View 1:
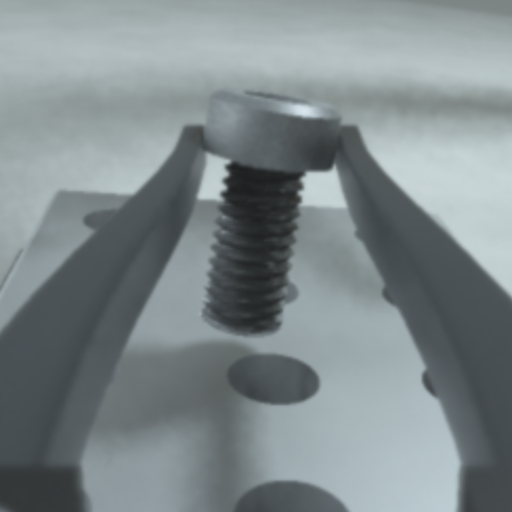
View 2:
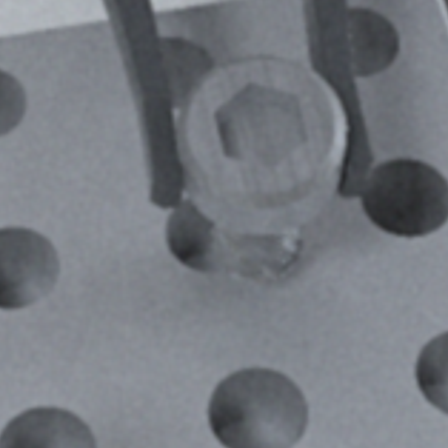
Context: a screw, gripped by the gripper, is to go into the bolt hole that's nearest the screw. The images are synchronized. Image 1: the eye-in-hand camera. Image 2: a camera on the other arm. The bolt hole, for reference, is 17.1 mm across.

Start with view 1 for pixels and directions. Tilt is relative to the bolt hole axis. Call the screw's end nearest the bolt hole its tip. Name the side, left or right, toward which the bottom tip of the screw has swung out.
left
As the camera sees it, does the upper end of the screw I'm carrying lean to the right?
Yes
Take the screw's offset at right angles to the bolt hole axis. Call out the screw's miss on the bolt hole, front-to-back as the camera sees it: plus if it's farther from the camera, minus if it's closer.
+7 mm
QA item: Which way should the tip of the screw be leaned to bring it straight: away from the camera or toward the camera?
The tip should be leaned 7.8° away from the camera.
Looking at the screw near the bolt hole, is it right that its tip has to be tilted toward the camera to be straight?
No
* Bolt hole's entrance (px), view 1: (273, 377)
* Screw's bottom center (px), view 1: (240, 321)
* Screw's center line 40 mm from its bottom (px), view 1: (274, 114)
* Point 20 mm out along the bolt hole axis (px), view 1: (284, 276)
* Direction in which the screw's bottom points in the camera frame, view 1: [-0.16, 0.98, 0.08]
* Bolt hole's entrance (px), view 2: (211, 232)
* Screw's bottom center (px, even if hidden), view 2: (257, 242)
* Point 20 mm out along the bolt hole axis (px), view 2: (215, 169)
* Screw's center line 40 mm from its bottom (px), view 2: (260, 135)
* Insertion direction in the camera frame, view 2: [0.00, 0.43, 0.90]
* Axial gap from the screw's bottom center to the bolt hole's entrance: 7 mm
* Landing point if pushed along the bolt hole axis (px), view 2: (255, 262)
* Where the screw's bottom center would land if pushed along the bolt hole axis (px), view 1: (237, 354)
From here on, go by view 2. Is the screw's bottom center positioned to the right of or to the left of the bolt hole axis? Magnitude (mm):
Right, 8 mm
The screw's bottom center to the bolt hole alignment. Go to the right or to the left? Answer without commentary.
Left
